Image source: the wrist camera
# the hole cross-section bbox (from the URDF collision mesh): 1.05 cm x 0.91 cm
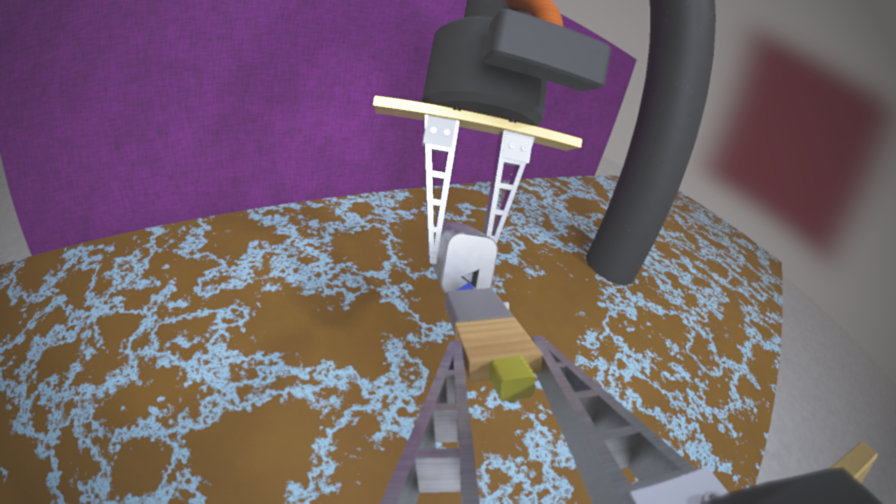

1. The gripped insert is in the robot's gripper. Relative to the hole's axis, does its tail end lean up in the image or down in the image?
down

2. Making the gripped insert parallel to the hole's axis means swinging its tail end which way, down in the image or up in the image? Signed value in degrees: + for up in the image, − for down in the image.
2.3

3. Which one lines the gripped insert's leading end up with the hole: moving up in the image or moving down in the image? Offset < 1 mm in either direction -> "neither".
neither

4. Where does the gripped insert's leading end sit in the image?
(464, 290)

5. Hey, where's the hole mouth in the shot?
(472, 278)

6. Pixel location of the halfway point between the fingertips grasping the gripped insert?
(496, 351)

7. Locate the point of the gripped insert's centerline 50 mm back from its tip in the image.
(489, 336)

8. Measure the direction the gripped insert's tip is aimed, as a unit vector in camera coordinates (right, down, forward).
[-0.13, -0.22, 0.97]

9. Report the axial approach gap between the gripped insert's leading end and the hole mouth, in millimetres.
19.5 mm

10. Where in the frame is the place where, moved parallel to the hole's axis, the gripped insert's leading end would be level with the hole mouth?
(457, 279)

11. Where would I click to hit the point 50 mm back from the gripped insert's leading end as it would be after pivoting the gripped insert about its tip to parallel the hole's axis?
(490, 330)
